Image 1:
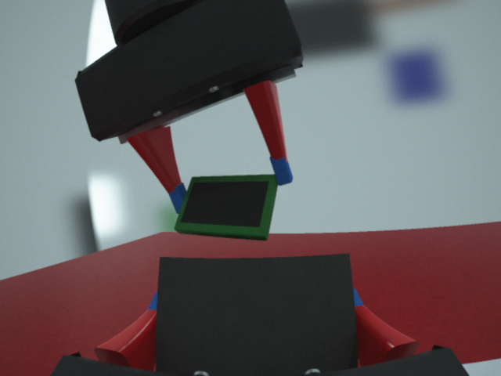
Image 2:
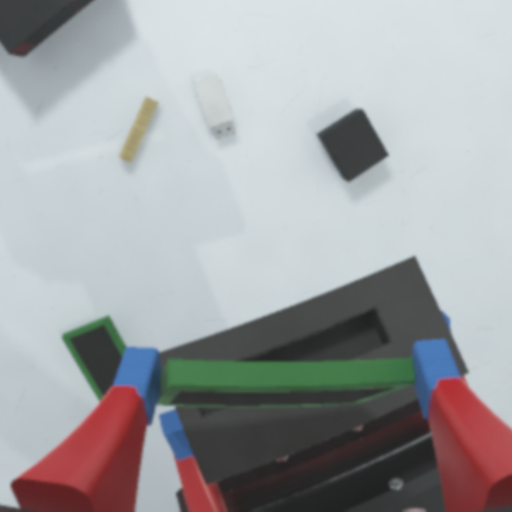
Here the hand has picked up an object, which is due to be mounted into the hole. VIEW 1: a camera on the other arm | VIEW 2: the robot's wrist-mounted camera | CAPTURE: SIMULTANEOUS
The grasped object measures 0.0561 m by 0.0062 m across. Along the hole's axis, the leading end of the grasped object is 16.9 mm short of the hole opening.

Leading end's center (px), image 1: [216, 235]
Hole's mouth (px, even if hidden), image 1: [242, 268]
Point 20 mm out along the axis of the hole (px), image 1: [242, 233]
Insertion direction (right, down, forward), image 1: [0.02, 0.89, -0.46]
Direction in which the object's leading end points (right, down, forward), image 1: [-0.20, 0.85, -0.49]
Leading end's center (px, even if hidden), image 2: [259, 396]
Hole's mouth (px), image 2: [291, 362]
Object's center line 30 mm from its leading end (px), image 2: [290, 380]
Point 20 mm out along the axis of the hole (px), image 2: [299, 358]
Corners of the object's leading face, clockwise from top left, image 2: [157, 385], [352, 385], [354, 401], [157, 403]
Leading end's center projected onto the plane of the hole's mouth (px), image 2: [256, 396]
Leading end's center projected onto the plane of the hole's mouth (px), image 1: [216, 266]

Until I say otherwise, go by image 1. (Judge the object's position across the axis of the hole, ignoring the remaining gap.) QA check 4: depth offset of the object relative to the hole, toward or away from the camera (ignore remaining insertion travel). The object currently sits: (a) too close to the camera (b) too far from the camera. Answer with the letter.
a

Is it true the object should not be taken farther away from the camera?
No

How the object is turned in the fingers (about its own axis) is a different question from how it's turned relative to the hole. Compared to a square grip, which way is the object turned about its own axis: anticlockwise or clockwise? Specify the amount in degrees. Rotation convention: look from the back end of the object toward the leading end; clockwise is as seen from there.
Anticlockwise, 2°

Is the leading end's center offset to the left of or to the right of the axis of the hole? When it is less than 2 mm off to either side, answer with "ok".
Left

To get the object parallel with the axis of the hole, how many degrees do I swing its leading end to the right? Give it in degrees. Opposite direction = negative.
13

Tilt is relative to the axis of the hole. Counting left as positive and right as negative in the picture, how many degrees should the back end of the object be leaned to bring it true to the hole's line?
13°

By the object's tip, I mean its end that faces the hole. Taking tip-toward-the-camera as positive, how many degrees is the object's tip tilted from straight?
2 degrees

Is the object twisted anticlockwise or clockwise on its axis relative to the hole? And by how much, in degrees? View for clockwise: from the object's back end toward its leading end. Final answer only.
Clockwise, 20°

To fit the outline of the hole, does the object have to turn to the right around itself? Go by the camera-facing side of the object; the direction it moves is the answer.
Yes

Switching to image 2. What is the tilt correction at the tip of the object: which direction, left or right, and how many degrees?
Right, 11°

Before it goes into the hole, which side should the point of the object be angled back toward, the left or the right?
It should be angled back toward the right.

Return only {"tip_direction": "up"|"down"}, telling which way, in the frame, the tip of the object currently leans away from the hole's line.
{"tip_direction": "down"}
